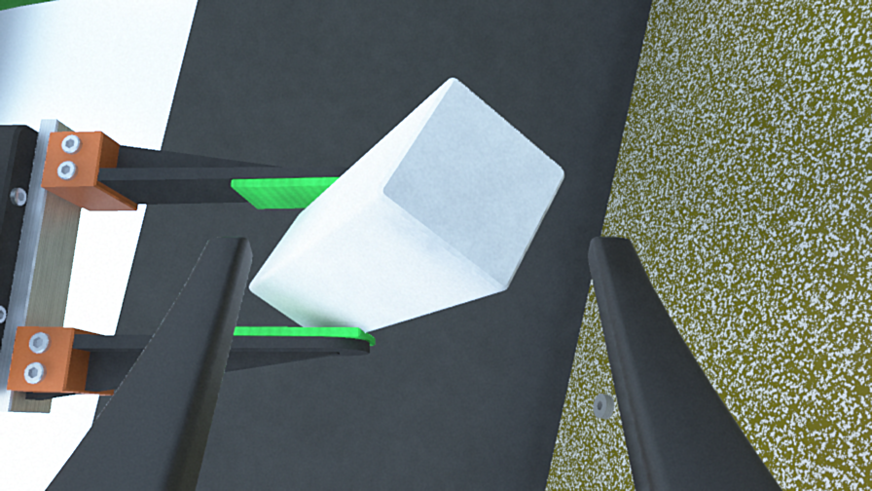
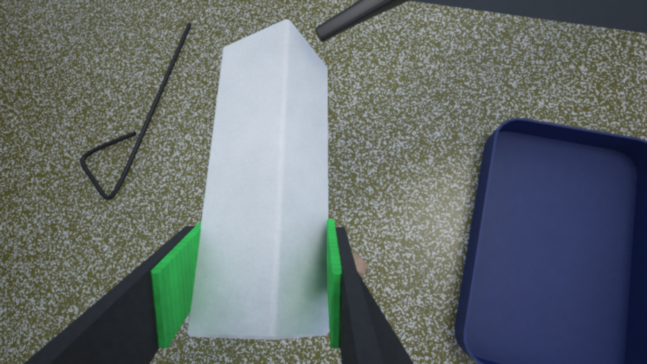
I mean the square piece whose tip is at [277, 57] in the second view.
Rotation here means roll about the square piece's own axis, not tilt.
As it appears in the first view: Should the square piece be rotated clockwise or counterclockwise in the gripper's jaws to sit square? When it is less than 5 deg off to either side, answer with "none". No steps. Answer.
counterclockwise
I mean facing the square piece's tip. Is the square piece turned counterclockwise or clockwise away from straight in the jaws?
clockwise
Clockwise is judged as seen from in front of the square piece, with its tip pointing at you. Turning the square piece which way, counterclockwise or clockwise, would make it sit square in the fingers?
counterclockwise
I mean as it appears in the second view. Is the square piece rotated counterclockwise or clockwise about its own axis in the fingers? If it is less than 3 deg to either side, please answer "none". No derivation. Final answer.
counterclockwise
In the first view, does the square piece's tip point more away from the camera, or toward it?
toward
